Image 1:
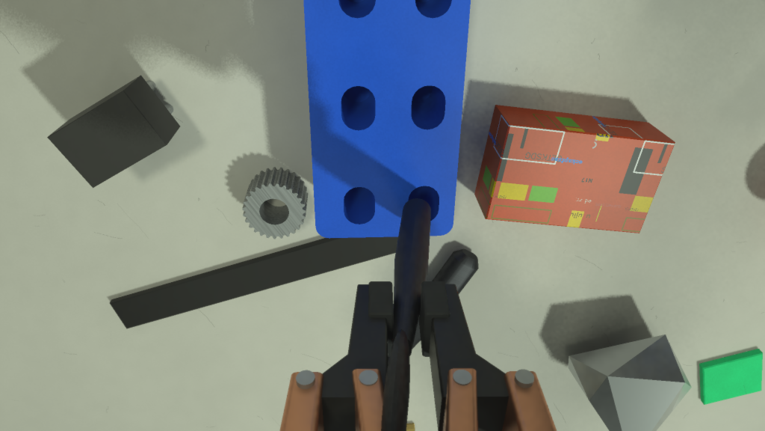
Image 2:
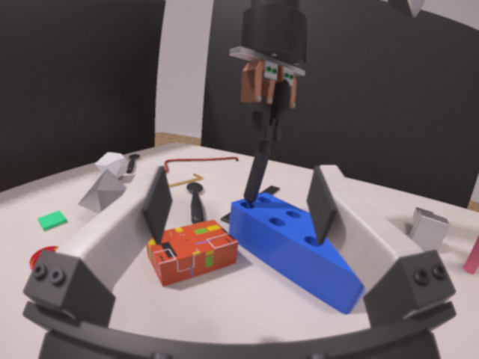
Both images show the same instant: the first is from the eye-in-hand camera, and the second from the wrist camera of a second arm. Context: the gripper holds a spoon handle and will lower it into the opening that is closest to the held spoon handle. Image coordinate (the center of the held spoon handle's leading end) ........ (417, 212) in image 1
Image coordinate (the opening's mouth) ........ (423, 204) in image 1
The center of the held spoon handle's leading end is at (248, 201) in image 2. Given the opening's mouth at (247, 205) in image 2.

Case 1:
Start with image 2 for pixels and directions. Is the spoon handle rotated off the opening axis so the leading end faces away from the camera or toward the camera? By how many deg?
toward, 4°
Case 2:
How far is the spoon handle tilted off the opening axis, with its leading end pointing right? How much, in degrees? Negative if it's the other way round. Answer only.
-9
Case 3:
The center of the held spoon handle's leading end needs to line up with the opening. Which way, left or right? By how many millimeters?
left, 1 mm
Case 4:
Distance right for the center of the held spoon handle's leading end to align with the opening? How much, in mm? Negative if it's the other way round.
-1
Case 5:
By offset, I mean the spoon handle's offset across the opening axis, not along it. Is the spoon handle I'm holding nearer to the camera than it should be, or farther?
It's farther than it should be.
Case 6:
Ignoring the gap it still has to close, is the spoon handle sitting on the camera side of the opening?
No
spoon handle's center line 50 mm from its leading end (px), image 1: (410, 273)
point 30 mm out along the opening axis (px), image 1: (433, 242)
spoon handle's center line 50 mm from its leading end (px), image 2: (262, 156)
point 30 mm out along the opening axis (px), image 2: (250, 178)
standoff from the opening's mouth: 3 mm
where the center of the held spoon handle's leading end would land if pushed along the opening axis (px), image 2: (248, 204)
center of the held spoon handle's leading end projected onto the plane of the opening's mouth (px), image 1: (416, 208)
